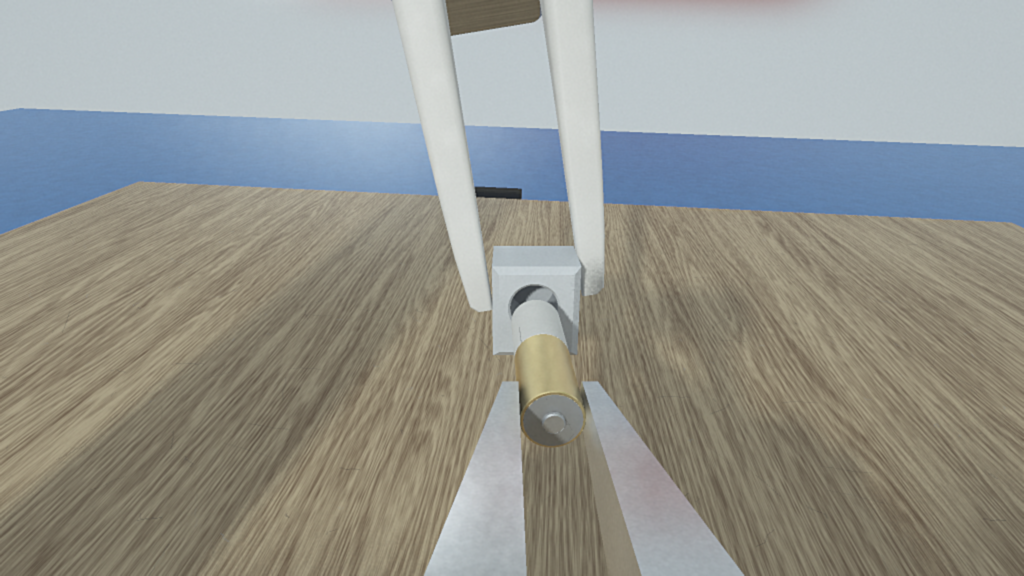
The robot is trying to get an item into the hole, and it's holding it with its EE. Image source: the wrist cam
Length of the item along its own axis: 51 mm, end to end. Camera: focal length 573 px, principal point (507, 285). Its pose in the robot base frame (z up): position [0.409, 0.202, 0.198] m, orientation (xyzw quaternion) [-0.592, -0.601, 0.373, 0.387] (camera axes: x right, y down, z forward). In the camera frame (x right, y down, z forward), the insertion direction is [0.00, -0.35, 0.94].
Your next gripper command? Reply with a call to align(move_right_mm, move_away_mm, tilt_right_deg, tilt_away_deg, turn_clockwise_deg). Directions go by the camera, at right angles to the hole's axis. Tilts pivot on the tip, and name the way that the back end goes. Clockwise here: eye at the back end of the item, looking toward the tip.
align(0.1, 0.0, -2, -1, 0)
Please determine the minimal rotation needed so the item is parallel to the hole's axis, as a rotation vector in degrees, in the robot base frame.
[0, -1, -2]
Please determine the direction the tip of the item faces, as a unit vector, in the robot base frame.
[-1.00, -0.03, -0.06]
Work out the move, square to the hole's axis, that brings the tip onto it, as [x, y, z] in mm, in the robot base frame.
[0.0, 0.1, 0.0]
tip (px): (535, 321)
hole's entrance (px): (534, 308)
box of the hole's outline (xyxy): [510, 286, 558, 330]
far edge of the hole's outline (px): (536, 330)
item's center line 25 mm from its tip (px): (542, 363)
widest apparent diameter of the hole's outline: 48 px
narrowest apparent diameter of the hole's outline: 44 px
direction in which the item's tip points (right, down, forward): [-0.03, -0.36, 0.93]
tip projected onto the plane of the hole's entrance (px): (533, 308)
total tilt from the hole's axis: 2°
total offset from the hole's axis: 0 mm
